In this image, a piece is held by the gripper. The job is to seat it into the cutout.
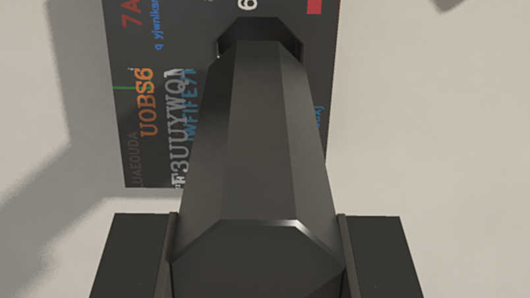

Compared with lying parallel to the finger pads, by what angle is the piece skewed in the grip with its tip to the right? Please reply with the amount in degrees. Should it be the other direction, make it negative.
0.0
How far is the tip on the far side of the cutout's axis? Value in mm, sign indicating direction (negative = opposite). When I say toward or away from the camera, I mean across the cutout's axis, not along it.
-0.3
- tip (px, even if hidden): (256, 85)
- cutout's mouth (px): (257, 61)
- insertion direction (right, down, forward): [0.00, -0.47, 0.88]
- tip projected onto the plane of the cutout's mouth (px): (256, 60)
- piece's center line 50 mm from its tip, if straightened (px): (256, 151)
